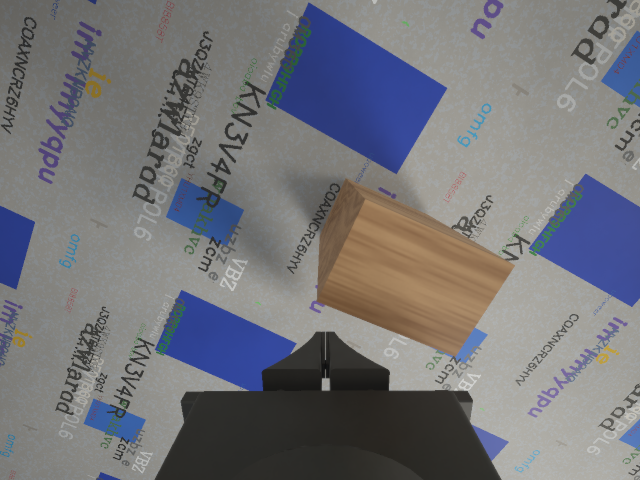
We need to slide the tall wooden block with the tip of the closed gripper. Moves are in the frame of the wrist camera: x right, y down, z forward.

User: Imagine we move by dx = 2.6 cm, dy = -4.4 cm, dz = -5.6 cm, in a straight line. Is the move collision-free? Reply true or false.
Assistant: false
